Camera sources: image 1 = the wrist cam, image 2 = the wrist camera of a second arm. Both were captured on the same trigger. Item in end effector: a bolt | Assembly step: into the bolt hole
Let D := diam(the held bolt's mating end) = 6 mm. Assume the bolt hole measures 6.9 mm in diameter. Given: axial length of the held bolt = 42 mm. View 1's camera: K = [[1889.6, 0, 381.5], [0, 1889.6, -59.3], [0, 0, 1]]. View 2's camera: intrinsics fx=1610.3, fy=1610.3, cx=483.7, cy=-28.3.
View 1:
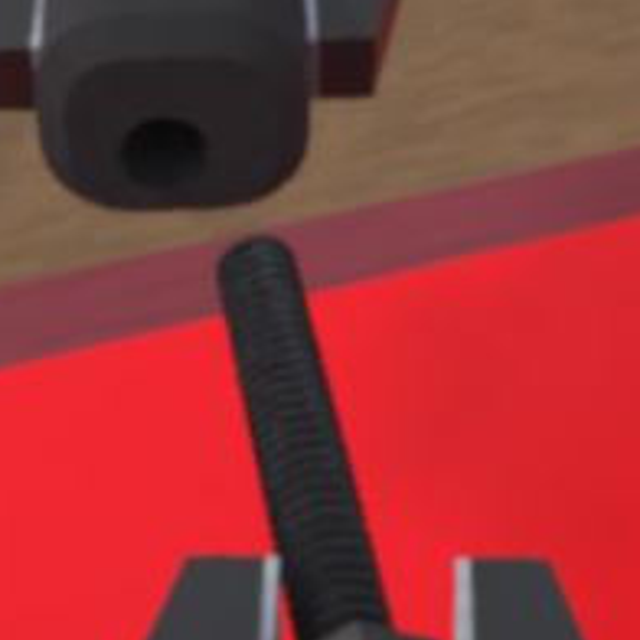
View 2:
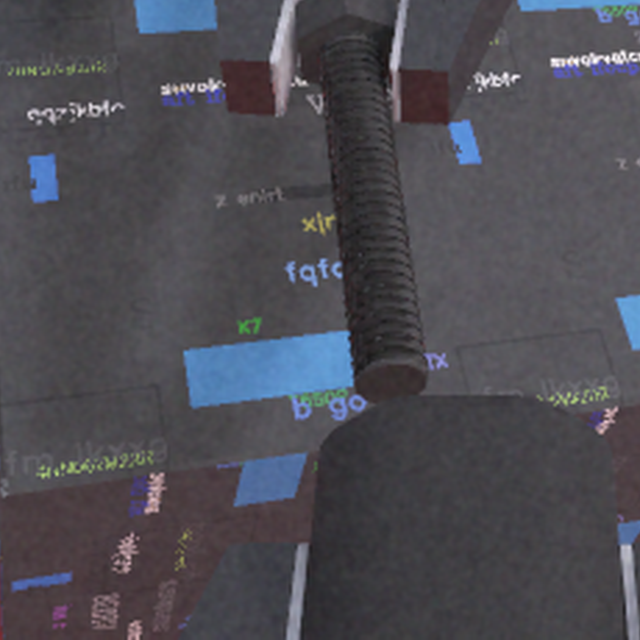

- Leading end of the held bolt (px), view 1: x=254, y=264
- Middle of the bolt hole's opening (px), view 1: x=165, y=155
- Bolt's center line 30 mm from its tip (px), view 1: x=335, y=597
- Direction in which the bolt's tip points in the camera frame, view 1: [-0.21, -0.50, 0.84]
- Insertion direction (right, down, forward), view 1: [-0.06, -0.51, 0.86]
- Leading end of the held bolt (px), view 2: x=391, y=384
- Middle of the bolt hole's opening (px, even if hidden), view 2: x=475, y=463
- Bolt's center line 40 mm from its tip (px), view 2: x=346, y=27
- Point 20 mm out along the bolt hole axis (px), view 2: x=476, y=240
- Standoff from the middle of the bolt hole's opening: 8.8 mm
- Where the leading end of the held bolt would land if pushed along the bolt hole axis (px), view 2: x=386, y=488
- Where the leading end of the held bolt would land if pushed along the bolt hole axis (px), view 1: x=254, y=187
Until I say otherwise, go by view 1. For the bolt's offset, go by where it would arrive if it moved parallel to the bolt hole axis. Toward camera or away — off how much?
3.0 mm away from the camera.
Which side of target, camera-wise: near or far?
Far.
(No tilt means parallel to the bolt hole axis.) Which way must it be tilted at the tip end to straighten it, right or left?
right
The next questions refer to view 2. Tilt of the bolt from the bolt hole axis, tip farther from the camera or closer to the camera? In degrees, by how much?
Closer, 0.5 deg
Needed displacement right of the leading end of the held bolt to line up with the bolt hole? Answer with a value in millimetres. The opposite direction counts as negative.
+6.3
